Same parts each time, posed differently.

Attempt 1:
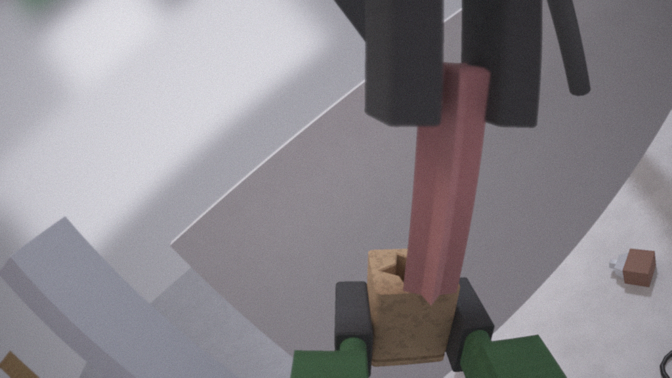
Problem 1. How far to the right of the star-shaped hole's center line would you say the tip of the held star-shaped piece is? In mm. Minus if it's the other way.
5.5

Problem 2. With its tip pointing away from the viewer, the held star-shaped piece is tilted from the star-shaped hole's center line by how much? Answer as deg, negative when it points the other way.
4
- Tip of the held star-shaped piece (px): (429, 288)

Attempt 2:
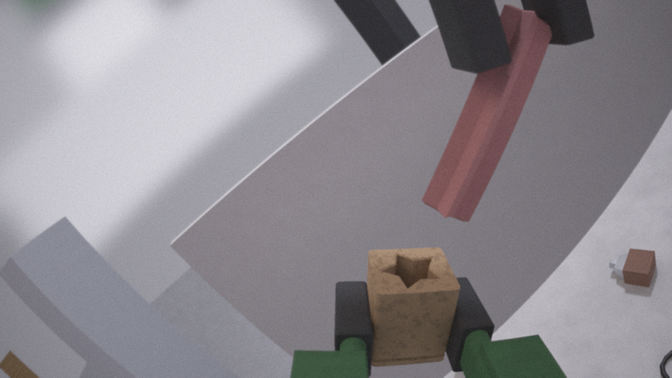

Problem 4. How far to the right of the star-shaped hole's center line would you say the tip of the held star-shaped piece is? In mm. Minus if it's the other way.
7.2

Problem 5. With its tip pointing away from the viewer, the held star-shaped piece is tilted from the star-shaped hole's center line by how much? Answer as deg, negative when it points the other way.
-7
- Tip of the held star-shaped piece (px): (444, 210)

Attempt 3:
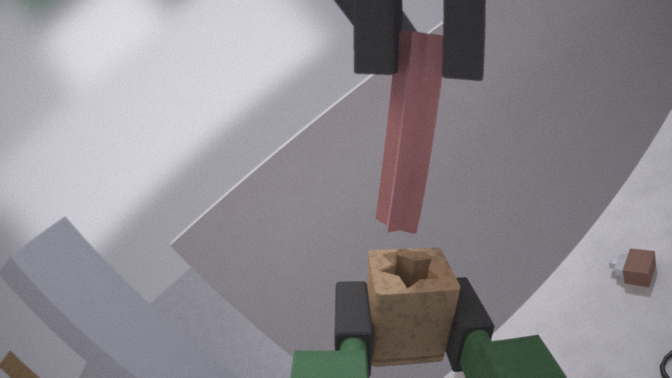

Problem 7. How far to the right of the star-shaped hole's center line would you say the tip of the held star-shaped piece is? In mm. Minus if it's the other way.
-5.1
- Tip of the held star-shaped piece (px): (398, 225)

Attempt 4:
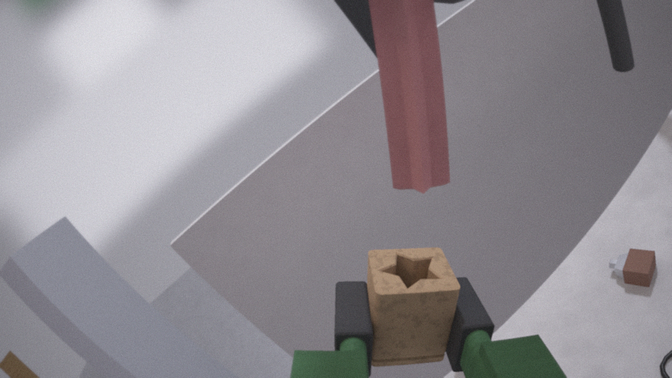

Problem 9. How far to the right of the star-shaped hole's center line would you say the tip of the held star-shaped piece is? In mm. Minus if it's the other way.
0.3
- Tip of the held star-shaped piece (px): (420, 184)

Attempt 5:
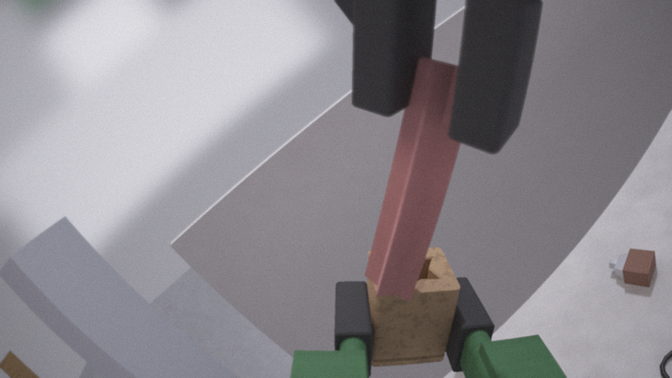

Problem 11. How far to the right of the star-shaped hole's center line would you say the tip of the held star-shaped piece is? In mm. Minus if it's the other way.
-5.3
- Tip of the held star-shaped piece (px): (390, 286)

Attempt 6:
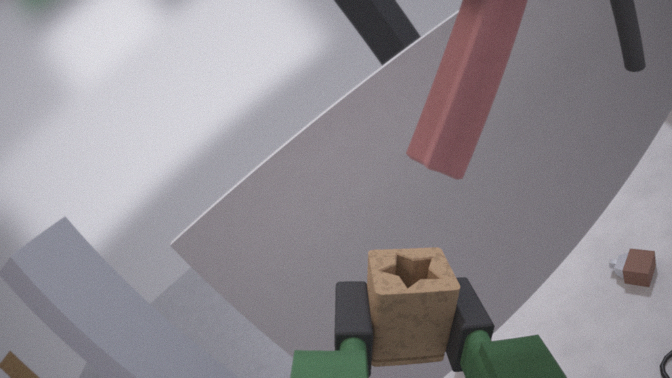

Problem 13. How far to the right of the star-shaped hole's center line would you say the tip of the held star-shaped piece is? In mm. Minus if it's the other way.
3.4

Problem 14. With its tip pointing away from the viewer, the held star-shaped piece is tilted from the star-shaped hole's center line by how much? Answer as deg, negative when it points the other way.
-11
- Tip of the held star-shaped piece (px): (435, 168)

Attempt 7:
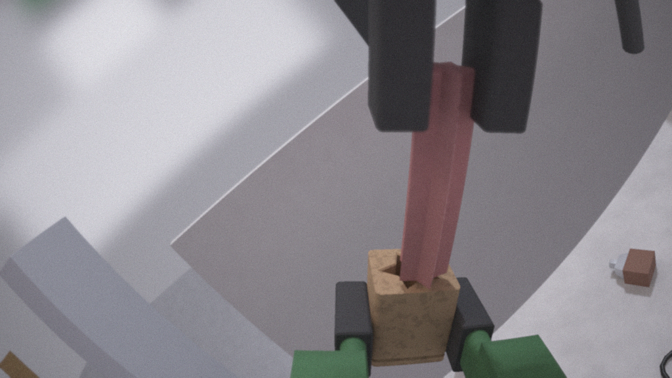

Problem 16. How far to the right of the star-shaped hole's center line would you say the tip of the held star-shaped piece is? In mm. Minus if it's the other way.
2.7

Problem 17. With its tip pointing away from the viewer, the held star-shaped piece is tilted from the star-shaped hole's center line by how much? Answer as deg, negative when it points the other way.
8
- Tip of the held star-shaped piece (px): (420, 273)

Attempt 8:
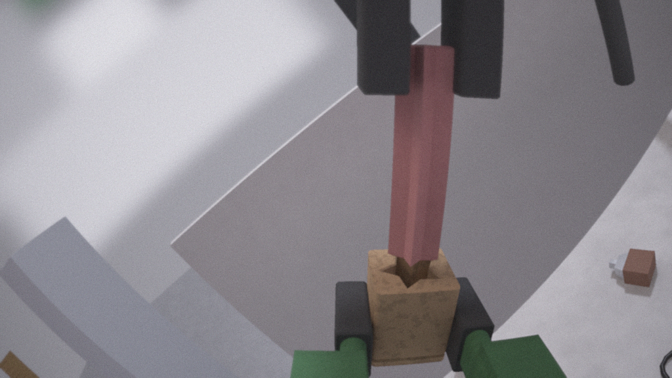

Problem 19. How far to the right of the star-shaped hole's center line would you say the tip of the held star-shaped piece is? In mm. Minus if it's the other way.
0.0

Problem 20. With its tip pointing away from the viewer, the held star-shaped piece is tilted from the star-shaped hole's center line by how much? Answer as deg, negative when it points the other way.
0
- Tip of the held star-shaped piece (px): (413, 254)
